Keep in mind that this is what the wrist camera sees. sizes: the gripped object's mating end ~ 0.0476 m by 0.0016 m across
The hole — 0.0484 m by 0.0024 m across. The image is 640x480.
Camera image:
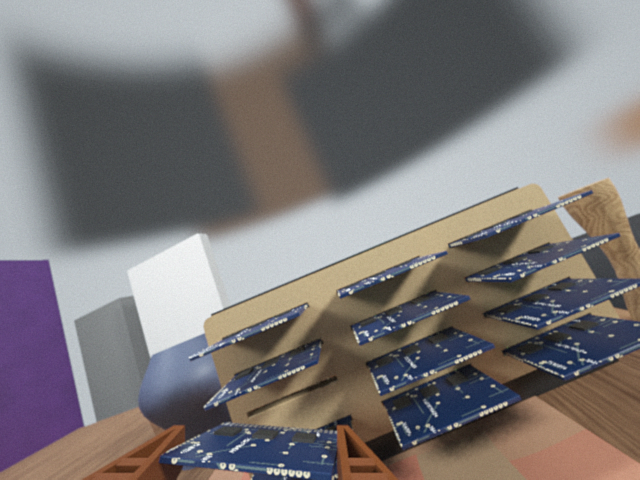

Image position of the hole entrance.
(292, 396)
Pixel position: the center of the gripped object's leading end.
(281, 428)
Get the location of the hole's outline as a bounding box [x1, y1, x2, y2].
[247, 375, 337, 417]
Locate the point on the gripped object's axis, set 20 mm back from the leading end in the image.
(263, 445)
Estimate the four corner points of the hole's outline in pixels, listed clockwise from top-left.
(247, 413), (335, 375), (337, 380), (248, 417)
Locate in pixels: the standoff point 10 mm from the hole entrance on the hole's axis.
(288, 407)
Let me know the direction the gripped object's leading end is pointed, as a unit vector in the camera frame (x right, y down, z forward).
[0.14, 0.42, 0.89]
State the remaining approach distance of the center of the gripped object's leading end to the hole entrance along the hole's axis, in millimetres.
26.6 mm
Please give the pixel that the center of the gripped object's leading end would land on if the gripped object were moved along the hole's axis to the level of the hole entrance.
(292, 396)
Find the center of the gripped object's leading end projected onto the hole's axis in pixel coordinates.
(281, 428)
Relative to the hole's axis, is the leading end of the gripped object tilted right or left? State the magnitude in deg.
10.4 degrees right
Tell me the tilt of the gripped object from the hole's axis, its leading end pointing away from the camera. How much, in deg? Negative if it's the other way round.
13.8
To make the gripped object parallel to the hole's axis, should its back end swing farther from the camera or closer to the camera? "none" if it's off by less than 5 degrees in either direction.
farther
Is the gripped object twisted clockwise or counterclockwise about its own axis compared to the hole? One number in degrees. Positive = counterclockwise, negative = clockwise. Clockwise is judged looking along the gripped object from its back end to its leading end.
-22.5
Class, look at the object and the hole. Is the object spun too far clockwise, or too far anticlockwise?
clockwise
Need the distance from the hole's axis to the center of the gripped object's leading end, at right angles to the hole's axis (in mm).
0.1
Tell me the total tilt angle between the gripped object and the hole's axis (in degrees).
17.2
